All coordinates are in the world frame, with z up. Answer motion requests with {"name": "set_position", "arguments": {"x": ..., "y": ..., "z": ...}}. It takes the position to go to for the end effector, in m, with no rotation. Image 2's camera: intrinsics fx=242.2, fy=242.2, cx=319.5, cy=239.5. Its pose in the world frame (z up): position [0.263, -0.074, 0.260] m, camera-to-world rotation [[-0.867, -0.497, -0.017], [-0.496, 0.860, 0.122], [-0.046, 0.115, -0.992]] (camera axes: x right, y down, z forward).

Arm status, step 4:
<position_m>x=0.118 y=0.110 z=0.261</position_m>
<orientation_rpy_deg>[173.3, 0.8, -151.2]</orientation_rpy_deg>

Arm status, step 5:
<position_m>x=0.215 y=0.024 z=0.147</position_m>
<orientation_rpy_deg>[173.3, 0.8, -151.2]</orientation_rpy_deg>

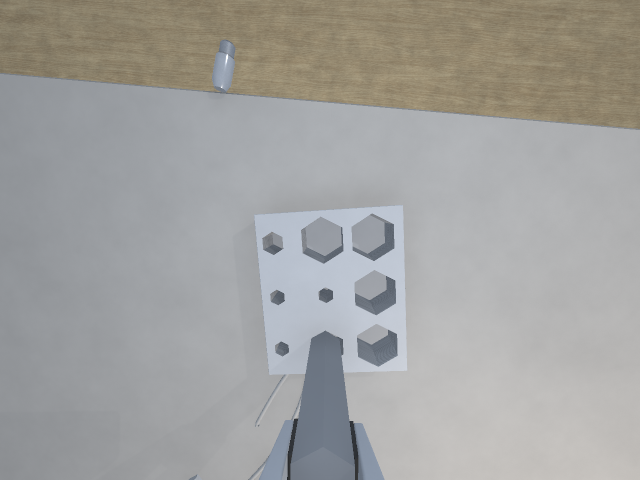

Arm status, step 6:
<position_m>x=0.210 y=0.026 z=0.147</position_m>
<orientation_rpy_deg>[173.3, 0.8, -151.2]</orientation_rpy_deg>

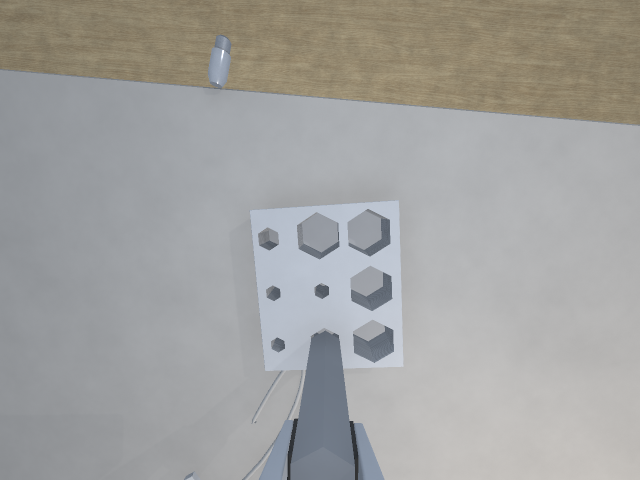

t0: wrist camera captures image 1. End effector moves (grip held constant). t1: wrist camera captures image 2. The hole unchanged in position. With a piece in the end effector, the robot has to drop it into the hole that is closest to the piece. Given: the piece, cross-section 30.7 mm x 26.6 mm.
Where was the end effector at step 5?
x=0.215 y=0.024 z=0.147

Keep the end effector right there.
{"name": "set_position", "arguments": {"x": 0.210, "y": 0.026, "z": 0.147}}
